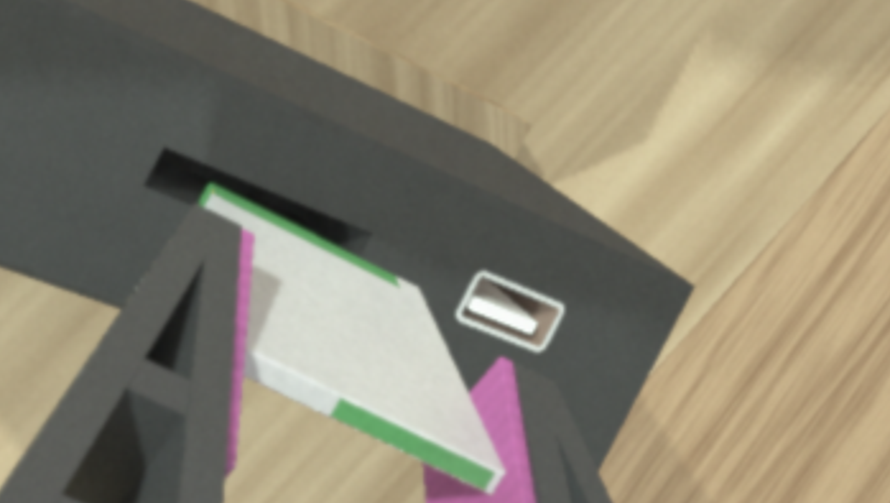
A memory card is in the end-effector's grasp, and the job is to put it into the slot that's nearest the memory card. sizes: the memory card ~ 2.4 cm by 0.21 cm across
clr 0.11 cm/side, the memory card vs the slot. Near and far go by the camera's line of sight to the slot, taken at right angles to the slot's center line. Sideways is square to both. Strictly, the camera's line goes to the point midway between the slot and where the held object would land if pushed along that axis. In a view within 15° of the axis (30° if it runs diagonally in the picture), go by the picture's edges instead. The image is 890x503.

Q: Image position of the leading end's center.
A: (310,244)
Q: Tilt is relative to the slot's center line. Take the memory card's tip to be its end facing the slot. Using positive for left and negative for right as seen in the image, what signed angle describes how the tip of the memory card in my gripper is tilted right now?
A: -10.8°
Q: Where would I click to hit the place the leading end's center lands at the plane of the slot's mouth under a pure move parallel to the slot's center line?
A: (296,229)
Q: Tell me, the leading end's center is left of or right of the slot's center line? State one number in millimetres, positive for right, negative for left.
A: 1.2
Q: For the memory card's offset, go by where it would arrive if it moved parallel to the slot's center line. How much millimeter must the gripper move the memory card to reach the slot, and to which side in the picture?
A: 1.2 mm to the left
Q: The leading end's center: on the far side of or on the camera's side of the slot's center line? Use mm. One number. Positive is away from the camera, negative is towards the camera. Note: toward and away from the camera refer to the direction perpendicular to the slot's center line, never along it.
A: 4.5
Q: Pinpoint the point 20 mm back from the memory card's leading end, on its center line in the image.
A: (342,344)
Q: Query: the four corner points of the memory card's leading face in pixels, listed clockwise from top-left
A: (209,182), (417,286), (407,304), (199,200)
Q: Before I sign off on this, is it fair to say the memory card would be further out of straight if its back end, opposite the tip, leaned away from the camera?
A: No
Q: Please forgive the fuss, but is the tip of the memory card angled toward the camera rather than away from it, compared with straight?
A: No
